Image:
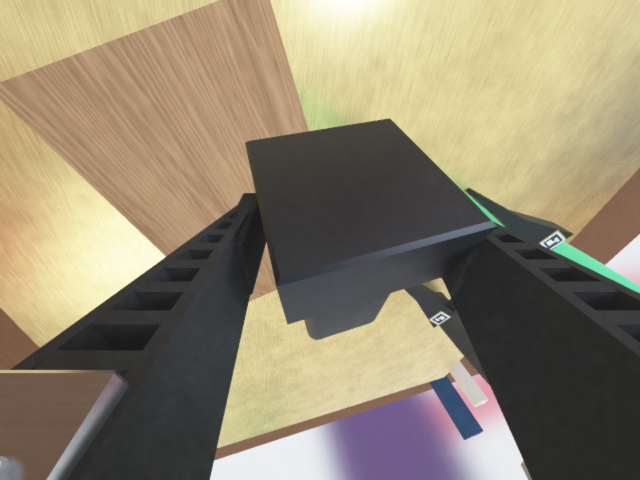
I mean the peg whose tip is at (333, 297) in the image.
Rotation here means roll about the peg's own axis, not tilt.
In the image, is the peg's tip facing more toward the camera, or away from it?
Away

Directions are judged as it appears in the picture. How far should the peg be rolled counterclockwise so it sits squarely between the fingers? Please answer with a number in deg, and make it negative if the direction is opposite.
-17
